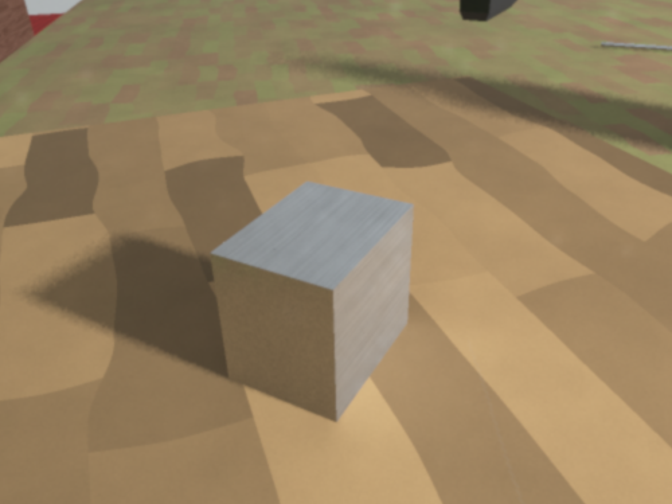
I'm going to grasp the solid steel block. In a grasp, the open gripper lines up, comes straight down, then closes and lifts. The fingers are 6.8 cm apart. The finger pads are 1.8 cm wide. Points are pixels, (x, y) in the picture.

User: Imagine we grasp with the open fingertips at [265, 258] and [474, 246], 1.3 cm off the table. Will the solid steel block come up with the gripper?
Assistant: No
